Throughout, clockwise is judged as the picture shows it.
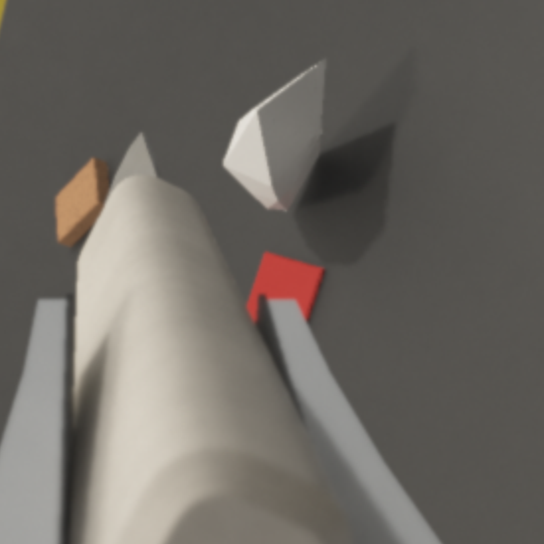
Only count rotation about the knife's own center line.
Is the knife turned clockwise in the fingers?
Yes

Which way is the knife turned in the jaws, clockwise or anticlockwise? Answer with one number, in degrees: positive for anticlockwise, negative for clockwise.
-26
